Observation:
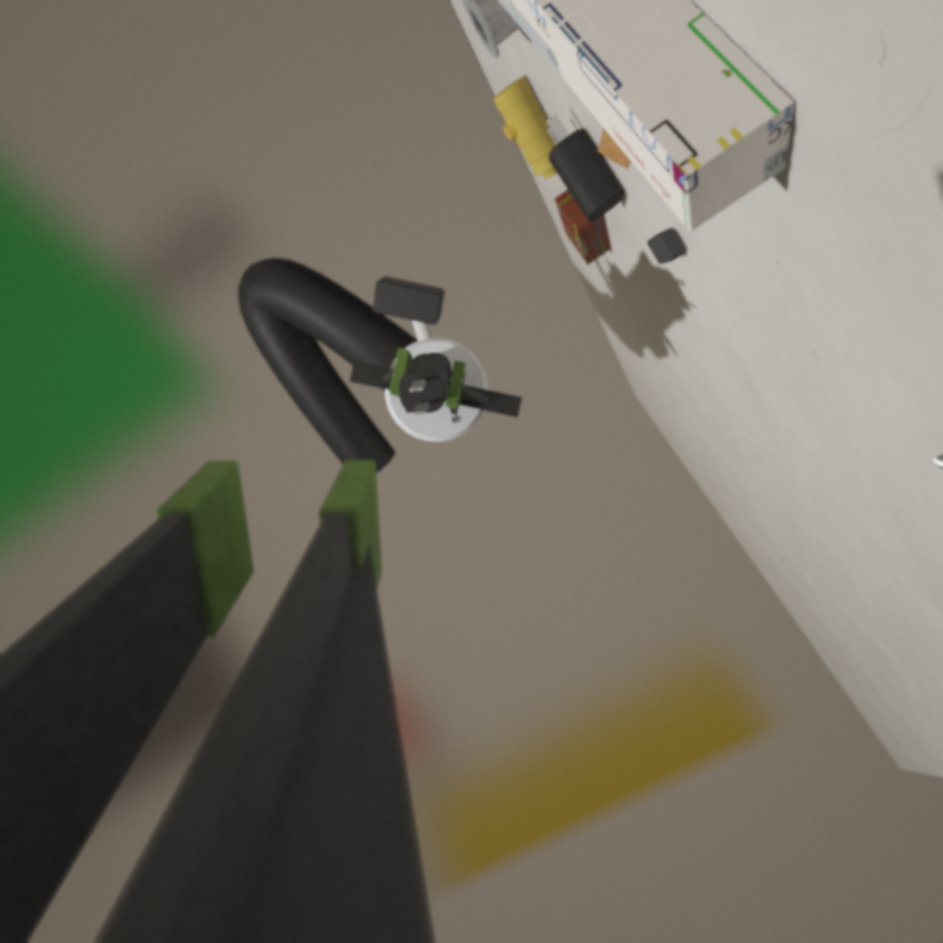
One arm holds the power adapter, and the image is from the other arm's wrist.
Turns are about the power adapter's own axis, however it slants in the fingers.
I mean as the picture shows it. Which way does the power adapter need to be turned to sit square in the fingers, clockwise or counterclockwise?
Clockwise
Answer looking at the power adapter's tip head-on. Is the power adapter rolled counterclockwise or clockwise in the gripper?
Counterclockwise
